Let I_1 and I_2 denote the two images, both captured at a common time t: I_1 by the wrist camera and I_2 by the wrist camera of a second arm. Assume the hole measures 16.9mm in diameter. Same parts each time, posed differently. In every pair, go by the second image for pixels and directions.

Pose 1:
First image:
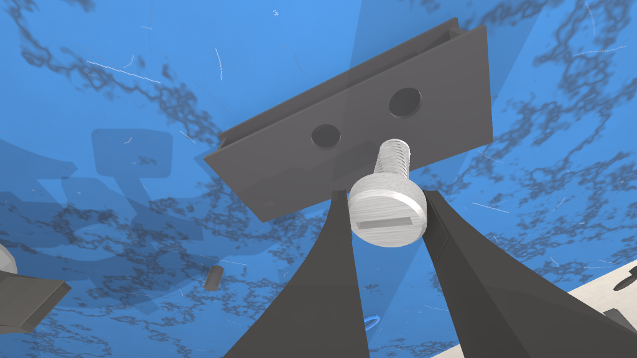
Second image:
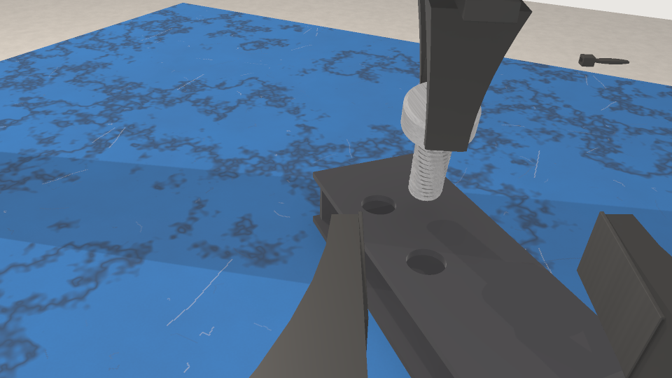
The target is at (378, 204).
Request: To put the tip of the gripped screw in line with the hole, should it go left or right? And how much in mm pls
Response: 21 mm left
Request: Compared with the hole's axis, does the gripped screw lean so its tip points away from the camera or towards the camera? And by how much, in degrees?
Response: 18° away
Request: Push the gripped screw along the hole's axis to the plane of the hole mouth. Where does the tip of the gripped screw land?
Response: (421, 212)
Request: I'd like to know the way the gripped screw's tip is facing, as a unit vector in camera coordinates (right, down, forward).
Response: [-0.01, 0.64, 0.77]

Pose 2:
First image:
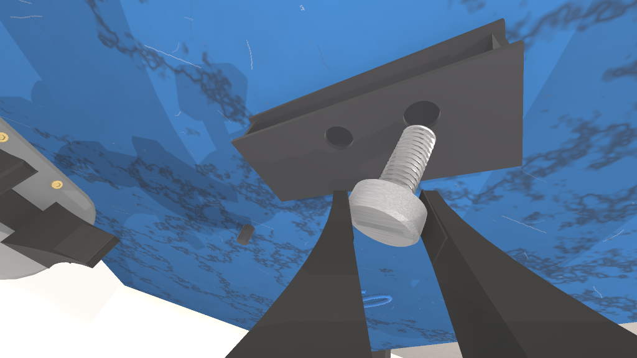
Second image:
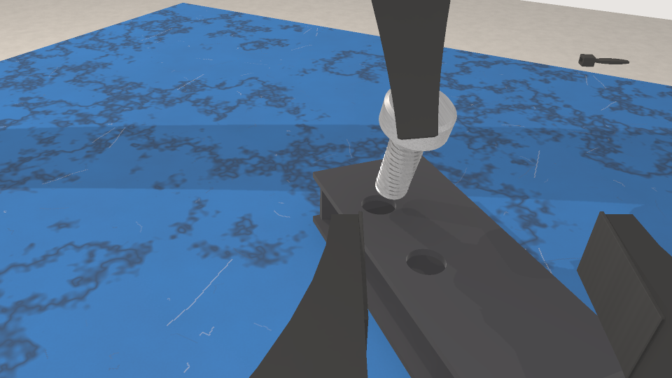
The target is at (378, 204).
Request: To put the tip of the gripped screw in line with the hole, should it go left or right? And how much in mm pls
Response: 5 mm left
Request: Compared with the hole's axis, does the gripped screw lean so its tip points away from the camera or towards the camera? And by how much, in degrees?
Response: 16° away
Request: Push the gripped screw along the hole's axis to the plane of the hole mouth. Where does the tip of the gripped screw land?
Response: (389, 205)
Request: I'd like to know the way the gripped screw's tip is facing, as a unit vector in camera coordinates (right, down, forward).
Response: [-0.17, 0.64, 0.75]

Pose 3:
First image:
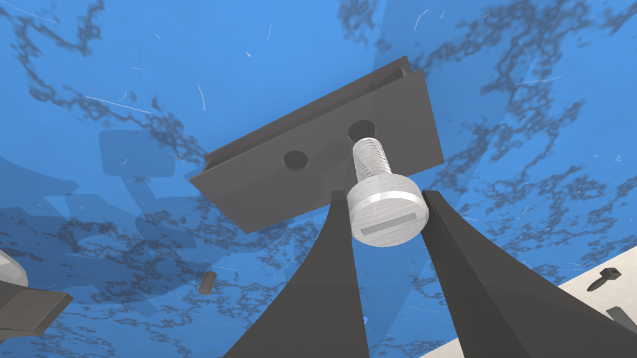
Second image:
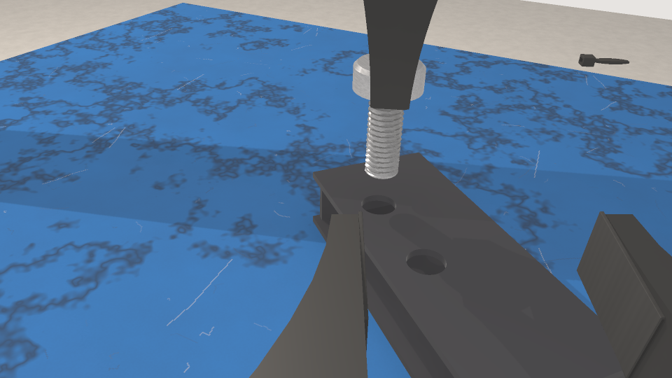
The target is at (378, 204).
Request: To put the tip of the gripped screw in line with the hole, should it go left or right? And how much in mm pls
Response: 0 mm
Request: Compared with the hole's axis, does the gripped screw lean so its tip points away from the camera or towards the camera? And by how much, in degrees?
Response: 0°
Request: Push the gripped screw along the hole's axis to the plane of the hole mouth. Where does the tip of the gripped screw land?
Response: (378, 204)
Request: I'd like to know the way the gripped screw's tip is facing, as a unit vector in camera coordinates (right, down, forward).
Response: [-0.02, 0.84, 0.54]

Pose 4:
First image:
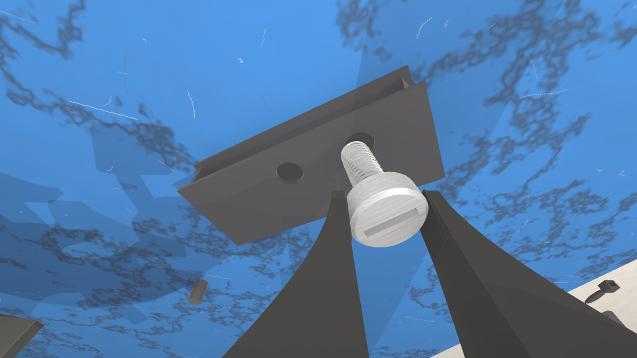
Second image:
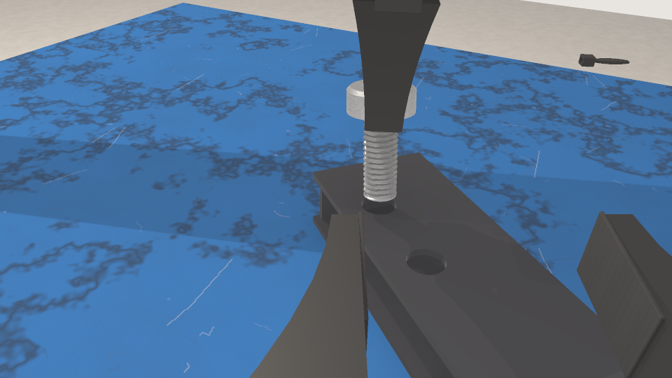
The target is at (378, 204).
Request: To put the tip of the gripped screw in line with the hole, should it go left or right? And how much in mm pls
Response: 0 mm
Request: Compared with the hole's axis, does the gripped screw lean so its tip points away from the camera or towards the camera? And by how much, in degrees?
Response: 8° towards
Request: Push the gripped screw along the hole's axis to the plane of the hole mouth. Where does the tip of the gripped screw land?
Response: (378, 209)
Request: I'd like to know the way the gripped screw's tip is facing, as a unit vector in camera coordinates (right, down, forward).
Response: [0.02, 0.91, 0.41]

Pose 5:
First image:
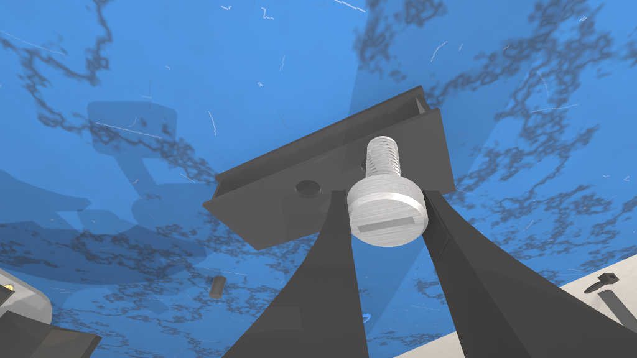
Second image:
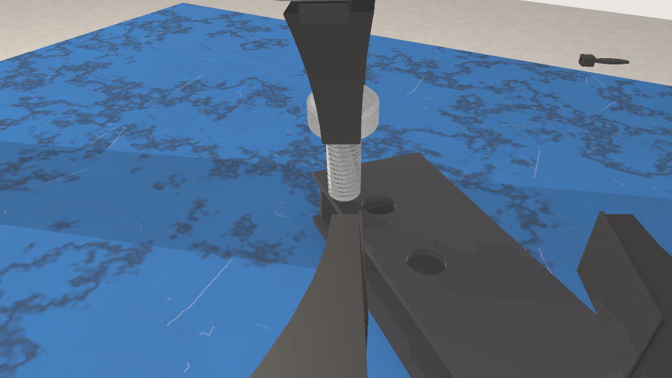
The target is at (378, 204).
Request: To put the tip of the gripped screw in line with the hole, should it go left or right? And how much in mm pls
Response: 17 mm right
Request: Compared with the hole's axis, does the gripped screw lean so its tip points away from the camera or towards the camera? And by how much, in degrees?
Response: 10° away
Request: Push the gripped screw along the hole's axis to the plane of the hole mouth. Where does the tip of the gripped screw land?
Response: (344, 202)
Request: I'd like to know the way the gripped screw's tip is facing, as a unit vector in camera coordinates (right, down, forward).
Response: [0.02, 0.74, 0.67]

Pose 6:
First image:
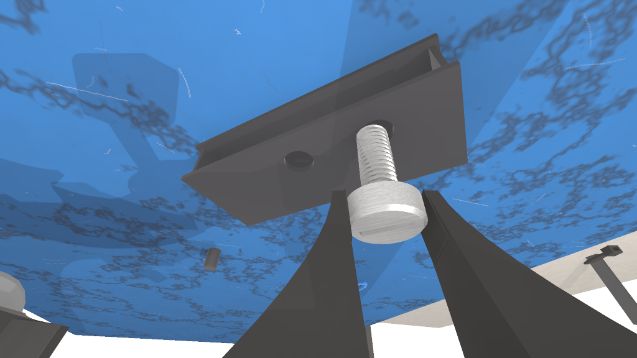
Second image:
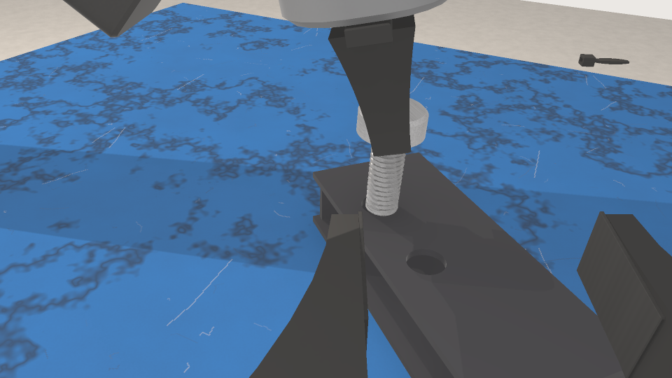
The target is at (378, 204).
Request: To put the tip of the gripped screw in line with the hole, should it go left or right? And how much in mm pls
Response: 1 mm left
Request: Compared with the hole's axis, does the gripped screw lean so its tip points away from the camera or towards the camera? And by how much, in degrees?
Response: 1° away
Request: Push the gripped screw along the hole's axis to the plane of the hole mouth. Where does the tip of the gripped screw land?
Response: (381, 207)
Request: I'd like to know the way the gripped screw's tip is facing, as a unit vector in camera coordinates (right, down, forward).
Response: [-0.06, 0.83, 0.56]
